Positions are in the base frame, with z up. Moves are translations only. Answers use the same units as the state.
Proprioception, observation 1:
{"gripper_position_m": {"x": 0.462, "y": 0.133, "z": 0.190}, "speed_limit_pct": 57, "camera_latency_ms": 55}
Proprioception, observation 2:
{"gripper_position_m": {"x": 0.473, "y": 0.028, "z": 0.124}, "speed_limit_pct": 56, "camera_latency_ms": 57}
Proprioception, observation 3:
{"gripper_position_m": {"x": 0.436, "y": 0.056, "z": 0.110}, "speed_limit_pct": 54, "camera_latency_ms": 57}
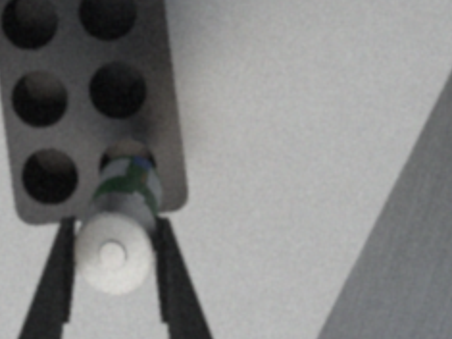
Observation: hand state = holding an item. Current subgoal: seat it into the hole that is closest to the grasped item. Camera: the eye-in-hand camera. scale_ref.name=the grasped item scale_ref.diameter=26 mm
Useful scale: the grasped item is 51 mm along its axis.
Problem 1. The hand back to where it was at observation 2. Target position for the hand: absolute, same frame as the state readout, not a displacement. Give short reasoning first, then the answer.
Now at {"x": 0.436, "y": 0.056, "z": 0.110}
Move by {"x": 0.037, "y": -0.028, "z": 0.014}
x: 0.436 + 0.037 = 0.473
y: 0.056 - 0.028 = 0.028
z: 0.110 + 0.014 = 0.124
So: {"x": 0.473, "y": 0.028, "z": 0.124}
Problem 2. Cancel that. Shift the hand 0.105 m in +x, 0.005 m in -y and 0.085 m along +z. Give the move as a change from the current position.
{"x": 0.105, "y": -0.005, "z": 0.085}
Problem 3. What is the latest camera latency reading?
57 ms
